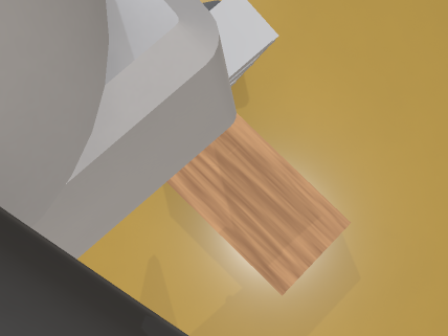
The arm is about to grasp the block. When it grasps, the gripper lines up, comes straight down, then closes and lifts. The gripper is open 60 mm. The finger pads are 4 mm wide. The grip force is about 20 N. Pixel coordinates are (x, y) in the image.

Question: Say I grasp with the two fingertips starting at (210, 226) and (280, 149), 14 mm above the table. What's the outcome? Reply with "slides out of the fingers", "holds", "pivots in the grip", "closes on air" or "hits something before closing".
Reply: holds
